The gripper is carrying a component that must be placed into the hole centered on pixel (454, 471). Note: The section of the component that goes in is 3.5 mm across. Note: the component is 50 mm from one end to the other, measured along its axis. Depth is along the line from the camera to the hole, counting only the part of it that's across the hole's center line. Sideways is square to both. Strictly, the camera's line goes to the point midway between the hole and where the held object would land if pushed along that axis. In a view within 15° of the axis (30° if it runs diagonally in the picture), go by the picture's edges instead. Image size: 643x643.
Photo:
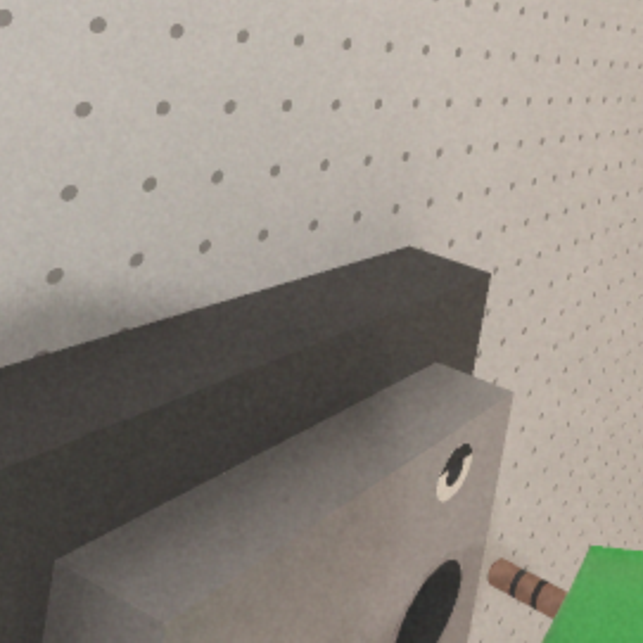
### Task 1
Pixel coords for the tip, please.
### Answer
(493, 569)
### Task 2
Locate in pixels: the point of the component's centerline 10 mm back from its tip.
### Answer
(551, 600)
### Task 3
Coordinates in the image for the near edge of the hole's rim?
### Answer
(449, 468)
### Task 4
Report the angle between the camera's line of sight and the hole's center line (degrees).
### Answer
64.3°
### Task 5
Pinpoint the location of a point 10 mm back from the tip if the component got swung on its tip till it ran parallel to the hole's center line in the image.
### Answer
(555, 598)
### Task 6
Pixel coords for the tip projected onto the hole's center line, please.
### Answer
(522, 501)
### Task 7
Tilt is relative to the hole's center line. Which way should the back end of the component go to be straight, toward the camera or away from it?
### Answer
Away from the camera, by 6.9°.
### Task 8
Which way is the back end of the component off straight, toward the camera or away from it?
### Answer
Toward the camera, by 6.9°.
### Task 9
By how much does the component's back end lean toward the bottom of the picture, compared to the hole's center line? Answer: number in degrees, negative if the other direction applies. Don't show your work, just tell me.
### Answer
+2.1
